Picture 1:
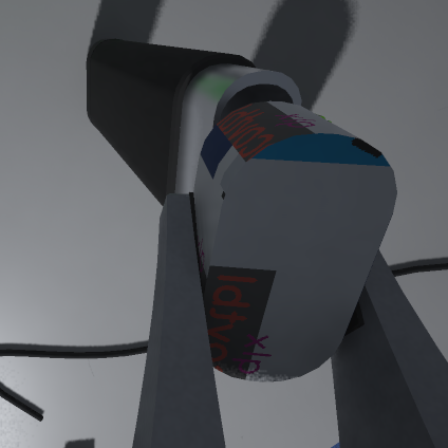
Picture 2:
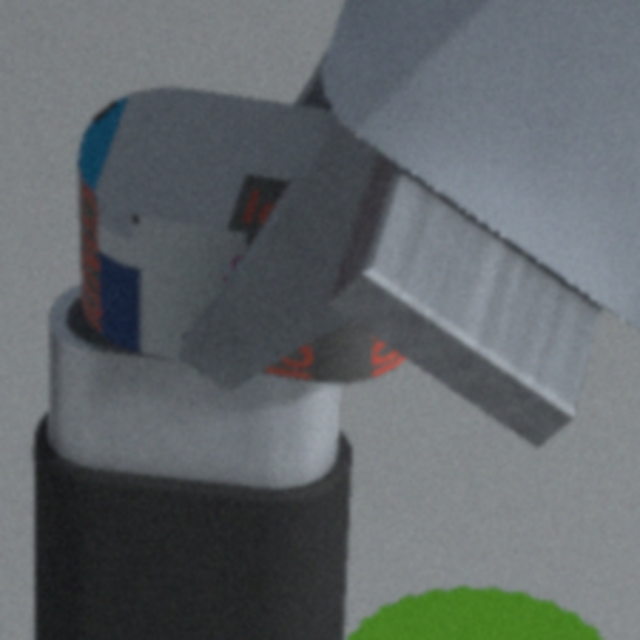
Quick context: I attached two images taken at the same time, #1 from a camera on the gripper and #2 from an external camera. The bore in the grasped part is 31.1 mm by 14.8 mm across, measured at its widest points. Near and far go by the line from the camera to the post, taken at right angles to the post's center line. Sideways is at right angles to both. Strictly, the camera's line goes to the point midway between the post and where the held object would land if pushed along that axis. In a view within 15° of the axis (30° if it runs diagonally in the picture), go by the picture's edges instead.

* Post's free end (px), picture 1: (249, 170)
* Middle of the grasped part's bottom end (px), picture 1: (249, 214)
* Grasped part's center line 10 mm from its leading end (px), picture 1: (265, 241)
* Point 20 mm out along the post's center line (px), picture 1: (324, 216)
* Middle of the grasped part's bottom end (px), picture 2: (252, 305)
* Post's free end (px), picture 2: (194, 324)
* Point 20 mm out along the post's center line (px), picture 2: (197, 154)
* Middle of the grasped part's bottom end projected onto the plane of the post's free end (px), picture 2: (252, 334)
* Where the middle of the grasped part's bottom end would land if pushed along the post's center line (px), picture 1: (239, 206)
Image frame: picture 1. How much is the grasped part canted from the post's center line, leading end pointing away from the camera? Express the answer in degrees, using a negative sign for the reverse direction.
10
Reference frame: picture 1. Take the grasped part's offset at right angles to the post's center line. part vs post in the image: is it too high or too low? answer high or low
low
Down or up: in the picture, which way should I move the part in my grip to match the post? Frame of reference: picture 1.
up
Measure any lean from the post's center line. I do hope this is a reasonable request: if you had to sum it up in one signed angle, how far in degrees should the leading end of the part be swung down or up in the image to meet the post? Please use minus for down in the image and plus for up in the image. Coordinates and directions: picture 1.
-8°
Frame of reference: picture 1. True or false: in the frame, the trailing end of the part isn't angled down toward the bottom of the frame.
False
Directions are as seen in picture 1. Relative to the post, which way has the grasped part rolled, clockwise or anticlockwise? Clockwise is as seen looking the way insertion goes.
Clockwise
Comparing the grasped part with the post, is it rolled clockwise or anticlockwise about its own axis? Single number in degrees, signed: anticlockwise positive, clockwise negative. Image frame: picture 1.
-3
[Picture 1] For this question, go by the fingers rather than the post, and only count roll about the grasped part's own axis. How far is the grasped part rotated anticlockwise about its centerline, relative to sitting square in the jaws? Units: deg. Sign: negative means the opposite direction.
0
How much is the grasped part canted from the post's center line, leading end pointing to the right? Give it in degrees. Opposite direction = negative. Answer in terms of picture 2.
1
